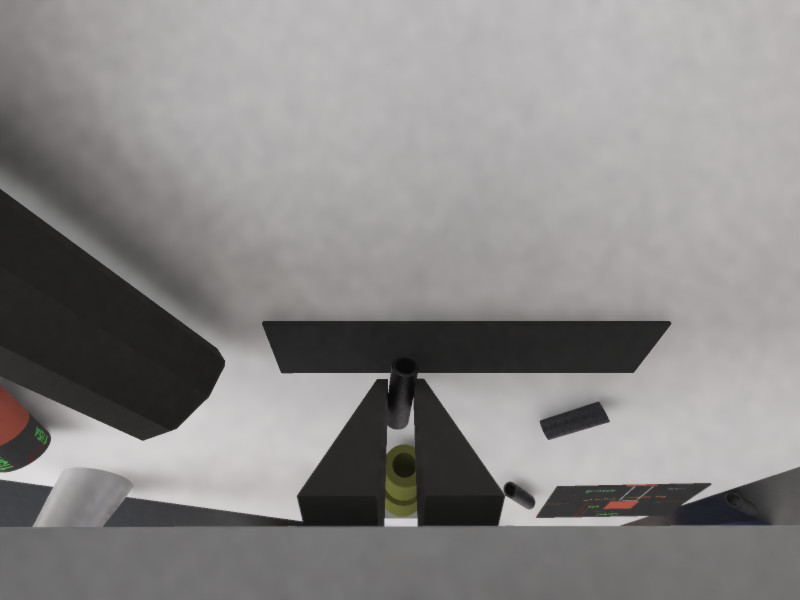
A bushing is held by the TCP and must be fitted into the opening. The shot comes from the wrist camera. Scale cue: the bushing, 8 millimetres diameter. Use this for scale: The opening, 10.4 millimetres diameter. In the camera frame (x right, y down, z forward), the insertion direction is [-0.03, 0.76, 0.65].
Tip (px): (396, 419)
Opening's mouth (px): (404, 464)
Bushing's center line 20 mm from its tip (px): (403, 376)
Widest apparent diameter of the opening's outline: 25 px
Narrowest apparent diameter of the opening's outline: 24 px
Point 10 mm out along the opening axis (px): (405, 454)
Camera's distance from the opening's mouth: 15.5 cm
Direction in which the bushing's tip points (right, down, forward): [-0.11, 0.84, 0.53]
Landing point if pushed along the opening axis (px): (394, 473)

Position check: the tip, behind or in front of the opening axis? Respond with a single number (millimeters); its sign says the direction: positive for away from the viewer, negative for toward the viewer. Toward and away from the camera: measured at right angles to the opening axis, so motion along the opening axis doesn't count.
-3.8

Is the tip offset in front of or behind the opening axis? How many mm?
In front, 3.8 mm

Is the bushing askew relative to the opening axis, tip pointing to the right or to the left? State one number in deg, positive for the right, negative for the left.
-4

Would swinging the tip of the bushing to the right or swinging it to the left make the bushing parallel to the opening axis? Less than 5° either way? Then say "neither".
neither

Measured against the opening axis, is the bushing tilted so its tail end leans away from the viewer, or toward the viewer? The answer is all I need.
Away

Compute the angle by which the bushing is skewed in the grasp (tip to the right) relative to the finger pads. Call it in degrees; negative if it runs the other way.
-6
